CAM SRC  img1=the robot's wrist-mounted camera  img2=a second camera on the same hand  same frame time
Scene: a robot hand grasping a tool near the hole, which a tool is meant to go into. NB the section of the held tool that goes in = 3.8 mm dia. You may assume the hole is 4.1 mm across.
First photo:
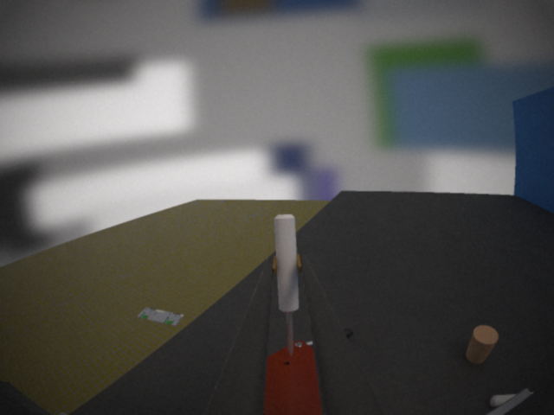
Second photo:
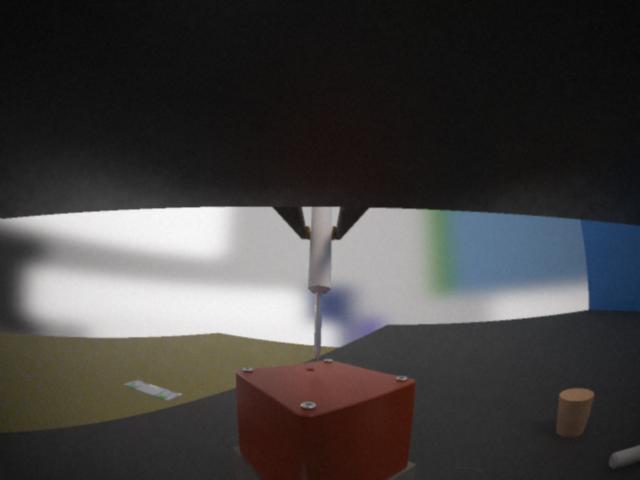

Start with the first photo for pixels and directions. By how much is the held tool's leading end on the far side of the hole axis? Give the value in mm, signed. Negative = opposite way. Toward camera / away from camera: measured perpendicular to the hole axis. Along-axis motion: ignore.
2.5
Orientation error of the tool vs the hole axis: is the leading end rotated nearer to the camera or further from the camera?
nearer
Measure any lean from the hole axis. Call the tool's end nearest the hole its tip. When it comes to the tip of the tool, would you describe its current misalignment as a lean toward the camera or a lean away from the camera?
Toward
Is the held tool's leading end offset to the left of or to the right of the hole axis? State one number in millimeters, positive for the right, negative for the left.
3.3
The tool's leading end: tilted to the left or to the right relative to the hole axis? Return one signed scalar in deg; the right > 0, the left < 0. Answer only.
-1
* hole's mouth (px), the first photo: [286, 362]
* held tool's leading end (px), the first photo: [291, 356]
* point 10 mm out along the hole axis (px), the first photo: [285, 353]
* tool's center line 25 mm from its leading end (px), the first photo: [289, 325]
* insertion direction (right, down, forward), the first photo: [0.08, 0.97, 0.22]
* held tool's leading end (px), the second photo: [317, 360]
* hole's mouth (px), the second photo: [310, 369]
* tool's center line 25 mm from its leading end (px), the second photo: [318, 313]
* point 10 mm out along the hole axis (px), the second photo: [310, 350]
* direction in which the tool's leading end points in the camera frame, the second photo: [-0.03, 0.91, -0.42]
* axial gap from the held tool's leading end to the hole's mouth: 4.0 mm
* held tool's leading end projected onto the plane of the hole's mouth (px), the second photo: [316, 368]
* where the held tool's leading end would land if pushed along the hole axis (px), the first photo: [291, 359]
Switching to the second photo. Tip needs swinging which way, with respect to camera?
Away from the camera.
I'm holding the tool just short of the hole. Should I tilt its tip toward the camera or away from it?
Away from the camera.
